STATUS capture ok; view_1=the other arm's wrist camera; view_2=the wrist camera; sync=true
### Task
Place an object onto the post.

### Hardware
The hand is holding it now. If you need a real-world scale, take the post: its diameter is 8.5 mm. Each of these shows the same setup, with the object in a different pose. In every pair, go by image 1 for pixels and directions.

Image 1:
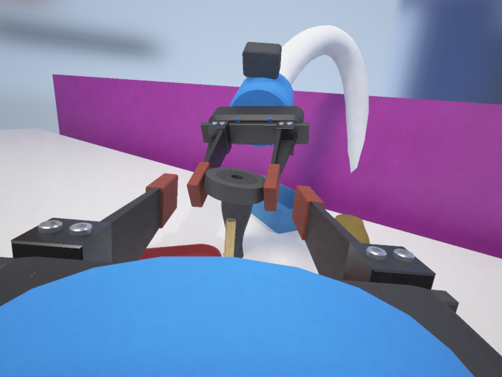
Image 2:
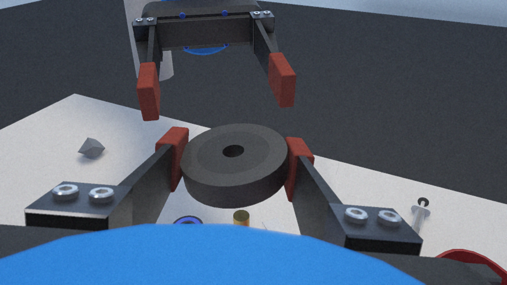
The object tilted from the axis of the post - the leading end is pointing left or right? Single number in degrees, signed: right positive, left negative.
-6
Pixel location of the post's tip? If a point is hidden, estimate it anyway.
(231, 220)
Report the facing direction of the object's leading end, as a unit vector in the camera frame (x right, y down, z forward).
[-0.17, 0.93, 0.32]

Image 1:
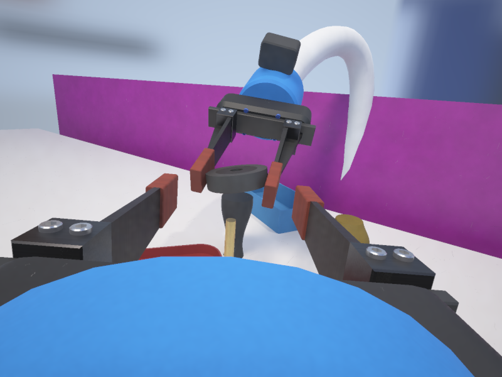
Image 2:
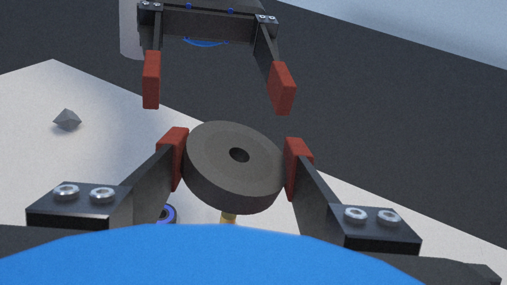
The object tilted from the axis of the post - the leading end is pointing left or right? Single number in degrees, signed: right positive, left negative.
10
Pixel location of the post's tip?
(231, 220)
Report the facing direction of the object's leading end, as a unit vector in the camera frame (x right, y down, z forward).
[0.10, 0.97, 0.23]

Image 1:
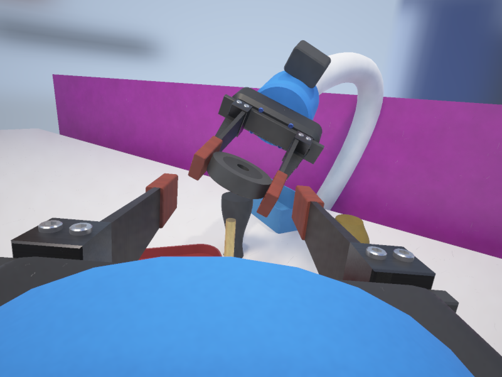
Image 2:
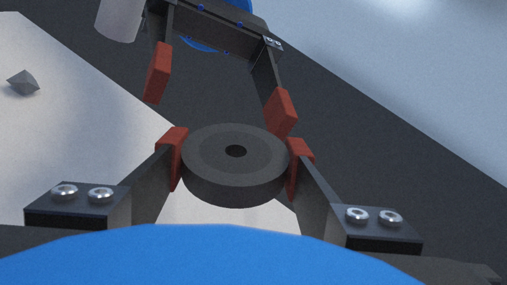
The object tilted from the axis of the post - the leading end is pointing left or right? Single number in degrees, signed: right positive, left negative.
-22
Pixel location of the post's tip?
(231, 220)
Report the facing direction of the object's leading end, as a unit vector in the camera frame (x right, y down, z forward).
[-0.44, 0.84, 0.32]

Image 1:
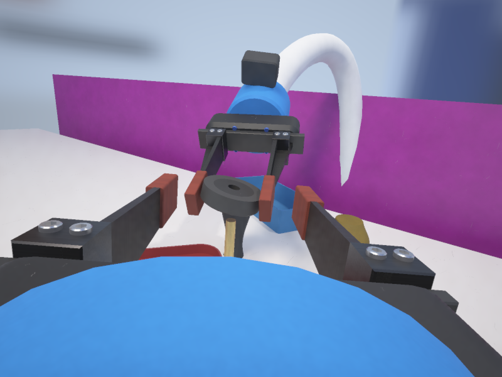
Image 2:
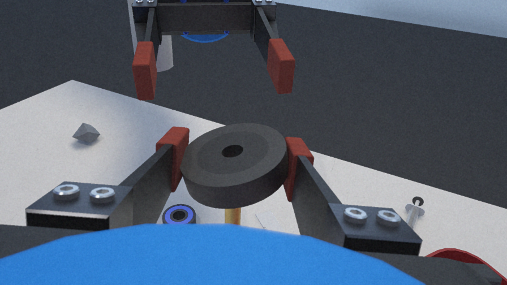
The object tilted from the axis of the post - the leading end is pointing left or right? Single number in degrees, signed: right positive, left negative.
-12
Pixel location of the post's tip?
(231, 220)
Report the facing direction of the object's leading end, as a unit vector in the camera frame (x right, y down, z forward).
[-0.28, 0.90, 0.33]
